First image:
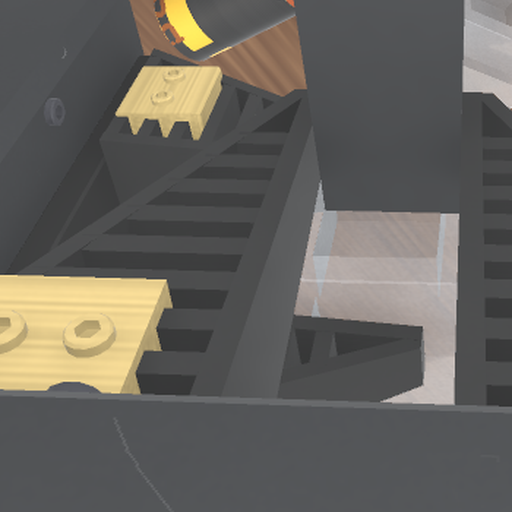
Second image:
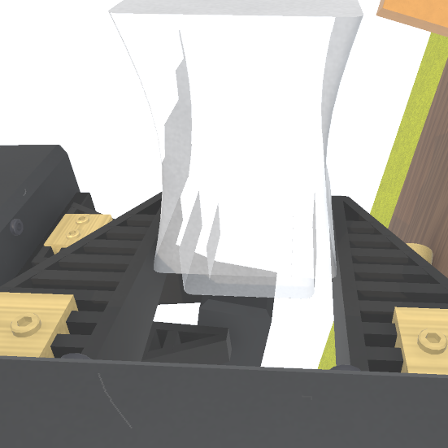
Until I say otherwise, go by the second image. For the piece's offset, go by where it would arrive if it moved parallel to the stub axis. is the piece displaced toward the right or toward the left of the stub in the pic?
toward the right
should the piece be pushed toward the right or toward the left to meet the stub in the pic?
toward the left
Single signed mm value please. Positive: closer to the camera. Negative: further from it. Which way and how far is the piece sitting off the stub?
3.3
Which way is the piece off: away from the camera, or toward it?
toward
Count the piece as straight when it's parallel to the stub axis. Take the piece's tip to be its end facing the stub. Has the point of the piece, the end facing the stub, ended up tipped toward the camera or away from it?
Toward the camera
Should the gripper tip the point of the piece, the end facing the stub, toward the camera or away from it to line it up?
Away from it
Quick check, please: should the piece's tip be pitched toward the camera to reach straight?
No
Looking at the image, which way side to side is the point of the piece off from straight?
Right
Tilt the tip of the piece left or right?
Left
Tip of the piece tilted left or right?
Right
